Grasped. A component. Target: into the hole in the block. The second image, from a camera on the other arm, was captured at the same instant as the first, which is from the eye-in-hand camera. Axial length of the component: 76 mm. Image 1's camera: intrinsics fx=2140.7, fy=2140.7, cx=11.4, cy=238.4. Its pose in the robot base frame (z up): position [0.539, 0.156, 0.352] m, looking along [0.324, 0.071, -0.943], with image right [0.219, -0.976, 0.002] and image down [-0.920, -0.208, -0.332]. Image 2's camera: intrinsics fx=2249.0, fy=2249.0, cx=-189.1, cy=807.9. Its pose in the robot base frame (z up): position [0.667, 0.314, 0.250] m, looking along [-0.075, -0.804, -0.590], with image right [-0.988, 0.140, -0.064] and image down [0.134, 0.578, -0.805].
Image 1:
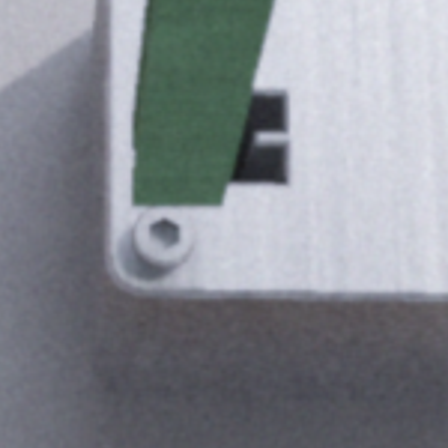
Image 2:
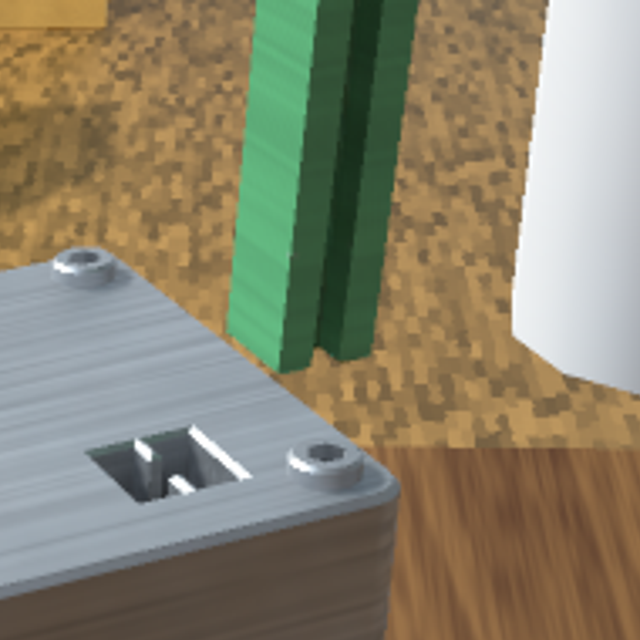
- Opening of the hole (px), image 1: (237, 136)
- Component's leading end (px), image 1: (176, 165)
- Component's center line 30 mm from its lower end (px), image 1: (199, 37)
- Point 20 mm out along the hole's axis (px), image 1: (260, 51)
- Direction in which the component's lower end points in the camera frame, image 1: [0.01, 0.30, 0.95]
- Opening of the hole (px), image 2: (166, 463)
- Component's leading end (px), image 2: (297, 347)
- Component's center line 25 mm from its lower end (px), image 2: (333, 25)
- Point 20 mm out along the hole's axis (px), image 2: (173, 233)
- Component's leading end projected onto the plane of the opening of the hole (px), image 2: (288, 479)
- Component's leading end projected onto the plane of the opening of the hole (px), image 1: (167, 209)
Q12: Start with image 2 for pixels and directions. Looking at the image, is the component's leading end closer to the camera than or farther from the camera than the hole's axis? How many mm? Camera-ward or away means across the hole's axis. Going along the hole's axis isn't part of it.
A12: Closer, 2 mm
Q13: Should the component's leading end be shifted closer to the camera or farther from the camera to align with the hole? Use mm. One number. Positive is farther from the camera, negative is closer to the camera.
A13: 2
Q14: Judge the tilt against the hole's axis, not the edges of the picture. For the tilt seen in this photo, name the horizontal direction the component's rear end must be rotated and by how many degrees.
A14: Left, 2.3°
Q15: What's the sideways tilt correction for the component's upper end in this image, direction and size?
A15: Left, 2.3°
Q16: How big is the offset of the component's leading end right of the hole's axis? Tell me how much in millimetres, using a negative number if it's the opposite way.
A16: 10
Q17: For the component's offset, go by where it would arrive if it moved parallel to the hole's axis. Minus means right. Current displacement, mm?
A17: -10 mm
